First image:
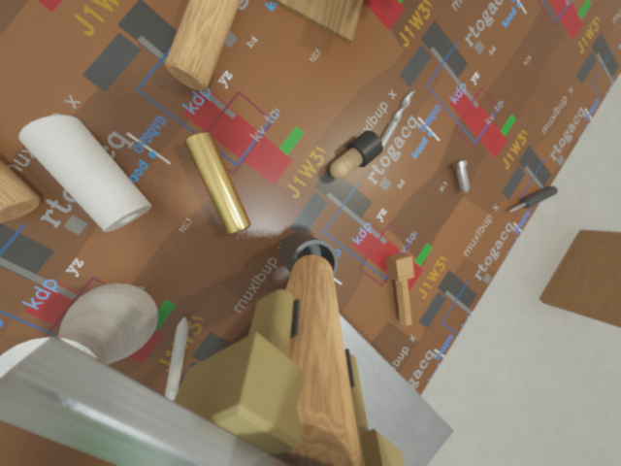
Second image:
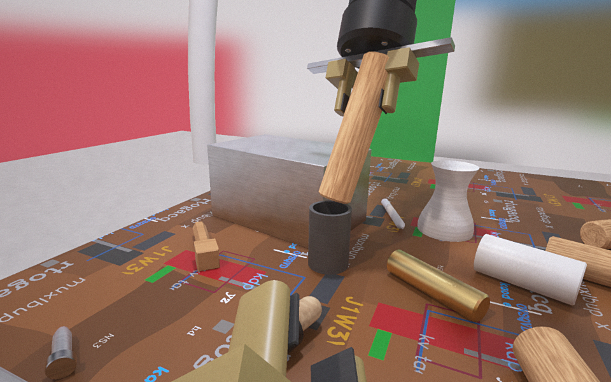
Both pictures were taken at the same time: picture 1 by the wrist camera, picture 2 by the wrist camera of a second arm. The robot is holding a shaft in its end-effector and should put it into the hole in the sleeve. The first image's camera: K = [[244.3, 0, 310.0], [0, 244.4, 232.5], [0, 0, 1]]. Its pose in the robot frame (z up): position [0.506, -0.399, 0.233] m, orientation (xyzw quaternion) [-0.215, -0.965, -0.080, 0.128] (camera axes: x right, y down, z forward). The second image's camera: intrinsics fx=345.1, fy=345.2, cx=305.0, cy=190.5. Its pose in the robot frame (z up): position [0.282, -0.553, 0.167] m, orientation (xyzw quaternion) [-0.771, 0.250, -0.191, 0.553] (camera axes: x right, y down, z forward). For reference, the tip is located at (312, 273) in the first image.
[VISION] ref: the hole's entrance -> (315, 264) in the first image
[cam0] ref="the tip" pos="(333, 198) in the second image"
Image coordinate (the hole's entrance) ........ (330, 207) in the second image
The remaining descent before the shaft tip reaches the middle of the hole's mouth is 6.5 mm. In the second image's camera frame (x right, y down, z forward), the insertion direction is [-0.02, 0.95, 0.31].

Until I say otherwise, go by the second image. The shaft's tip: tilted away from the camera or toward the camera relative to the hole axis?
Toward
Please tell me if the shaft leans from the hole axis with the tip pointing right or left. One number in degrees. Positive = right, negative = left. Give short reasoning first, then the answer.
Tip at (333, 198)
50 mm back along its center line: (351, 145)
If it were straight, that would be at (336, 143)
The difference has a component of 15.8 px right
At about 1.16 px/mm, that's 15.8 / 1.16 = 13.6 mm
Its rear end leans asin(13.6 / 50) = 16° that way, so its tip points left
Final answer: -16
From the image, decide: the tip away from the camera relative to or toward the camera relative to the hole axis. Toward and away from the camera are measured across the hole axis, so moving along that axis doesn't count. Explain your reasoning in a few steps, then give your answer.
The second image: tip at (333, 198), hole at (330, 207)
The first image: tip at (312, 273), hole at (315, 264)
Let g be the gap along the axis, d the offset away from the second image's camera, and s the offset to the right in the second image
s ≈ 2.6 mm
In the second image it looks 8.4 mm out along the axis: 0.93 g + 0.36 d = 8.4
In the first image it looks 7.0 mm across the axis (down is positive): 0.94 d + 0.35 s = 7.0
Solving: g = 6.5 mm, d = 6.5 mm
Final answer: Away
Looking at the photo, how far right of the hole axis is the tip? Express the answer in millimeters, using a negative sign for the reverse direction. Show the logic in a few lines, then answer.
Tip at (333, 198), hole at (330, 207)
Gap along the axis ≈ 6.5 mm
Pushed straight in, it lands at (333, 205)
Its miss has a component of 2.9 px right
Scale that way ≈ 1.11 px/mm
Offset = 2.9 / 1.11 = 2.6 mm
Final answer: 2.6
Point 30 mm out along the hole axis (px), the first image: (329, 274)
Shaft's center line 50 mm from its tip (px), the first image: (309, 306)
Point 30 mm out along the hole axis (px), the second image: (331, 175)
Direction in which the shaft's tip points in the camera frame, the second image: [-0.31, 0.94, 0.15]
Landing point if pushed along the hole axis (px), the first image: (309, 271)
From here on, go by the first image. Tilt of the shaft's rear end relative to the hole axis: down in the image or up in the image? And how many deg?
Down, 5 degrees
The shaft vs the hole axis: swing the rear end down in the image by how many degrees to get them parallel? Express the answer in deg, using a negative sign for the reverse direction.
-5
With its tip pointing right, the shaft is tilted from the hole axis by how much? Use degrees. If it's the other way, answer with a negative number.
18
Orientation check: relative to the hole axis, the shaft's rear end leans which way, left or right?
Left
